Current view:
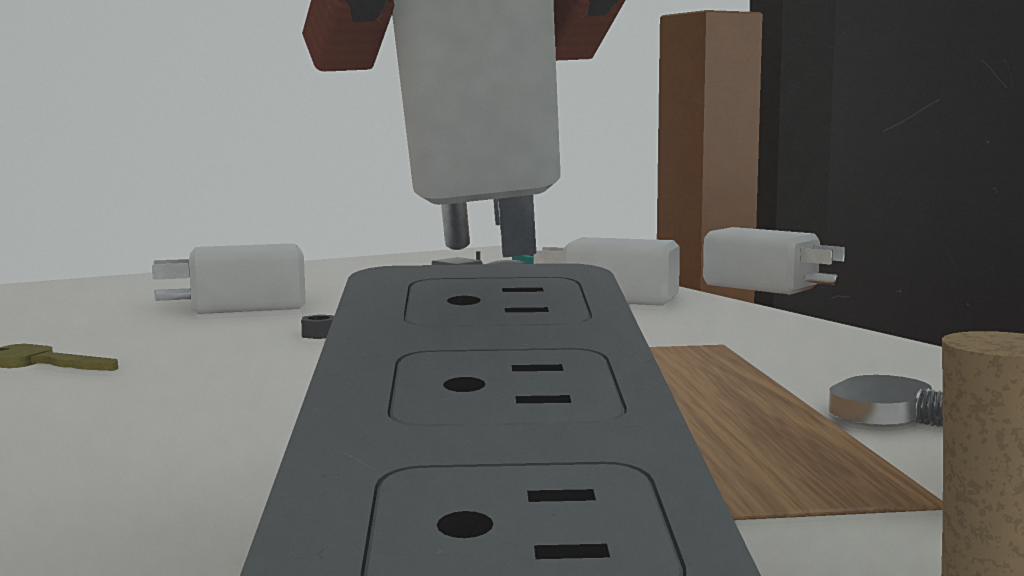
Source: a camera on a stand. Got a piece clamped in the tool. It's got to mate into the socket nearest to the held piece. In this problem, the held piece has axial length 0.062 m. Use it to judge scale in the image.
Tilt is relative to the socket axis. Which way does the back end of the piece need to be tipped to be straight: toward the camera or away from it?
The back end needs to be tipped away from the camera.

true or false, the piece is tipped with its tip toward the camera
false

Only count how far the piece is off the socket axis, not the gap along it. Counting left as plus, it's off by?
1 mm

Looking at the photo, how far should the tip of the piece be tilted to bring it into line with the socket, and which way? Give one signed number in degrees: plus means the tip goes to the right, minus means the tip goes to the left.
-4°

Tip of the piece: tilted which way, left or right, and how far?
4° to the right

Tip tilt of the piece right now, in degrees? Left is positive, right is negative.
-4°

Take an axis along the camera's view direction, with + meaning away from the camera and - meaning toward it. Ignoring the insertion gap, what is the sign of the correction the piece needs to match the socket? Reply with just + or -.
-

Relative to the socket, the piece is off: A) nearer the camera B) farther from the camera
B

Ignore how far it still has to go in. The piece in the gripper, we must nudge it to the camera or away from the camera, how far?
To the camera, 13 mm.

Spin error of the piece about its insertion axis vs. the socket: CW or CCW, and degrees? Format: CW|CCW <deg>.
CCW 4
